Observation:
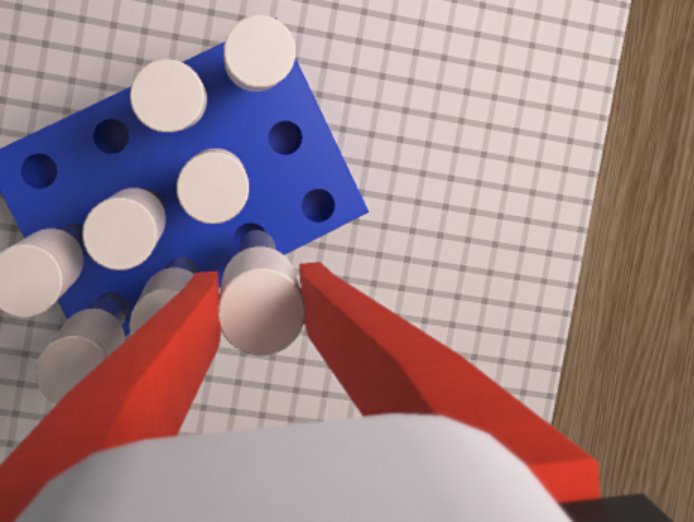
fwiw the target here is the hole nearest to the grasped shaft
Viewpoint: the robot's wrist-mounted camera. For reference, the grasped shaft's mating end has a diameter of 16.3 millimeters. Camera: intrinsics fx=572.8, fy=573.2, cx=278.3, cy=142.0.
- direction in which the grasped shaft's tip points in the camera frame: [-0.06, -0.03, 1.00]
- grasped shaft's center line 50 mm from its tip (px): (259, 278)
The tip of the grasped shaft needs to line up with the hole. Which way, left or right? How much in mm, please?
left, 1.9 mm
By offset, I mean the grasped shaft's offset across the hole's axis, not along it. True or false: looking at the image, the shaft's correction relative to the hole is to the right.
False
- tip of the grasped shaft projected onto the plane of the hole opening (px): (254, 238)
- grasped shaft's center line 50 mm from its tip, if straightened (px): (263, 279)
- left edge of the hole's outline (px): (233, 240)
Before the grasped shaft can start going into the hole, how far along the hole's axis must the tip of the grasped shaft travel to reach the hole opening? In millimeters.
Hard to tell when looking along the axis: about 10 to 39 mm. A look from the side would settle it.
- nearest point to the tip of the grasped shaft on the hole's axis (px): (252, 250)
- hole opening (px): (250, 239)
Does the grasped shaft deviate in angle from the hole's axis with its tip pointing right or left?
right
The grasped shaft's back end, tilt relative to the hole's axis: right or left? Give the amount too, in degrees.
left, 2°
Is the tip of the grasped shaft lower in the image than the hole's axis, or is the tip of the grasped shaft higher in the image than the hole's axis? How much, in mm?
higher, 0.7 mm
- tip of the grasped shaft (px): (256, 248)
